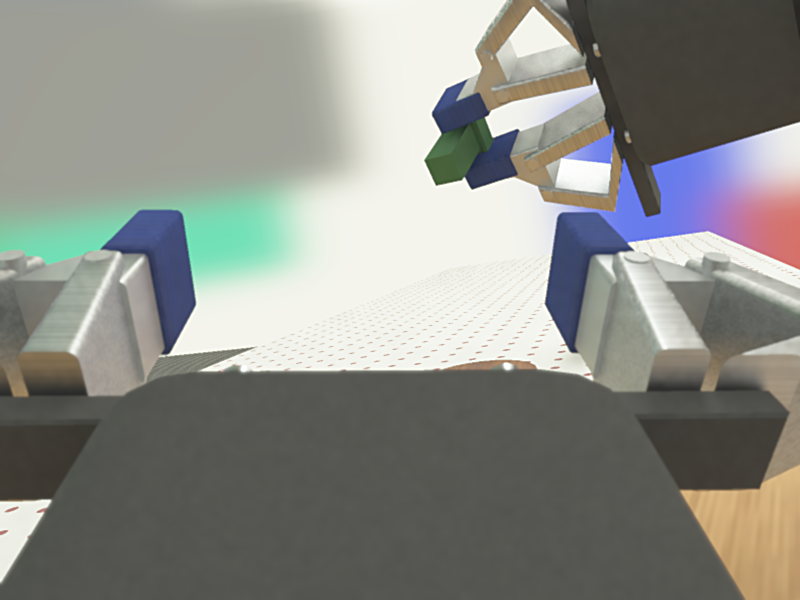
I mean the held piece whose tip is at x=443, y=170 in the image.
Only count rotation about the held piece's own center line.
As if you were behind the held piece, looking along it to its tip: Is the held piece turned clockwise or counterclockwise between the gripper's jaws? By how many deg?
4.6° counterclockwise
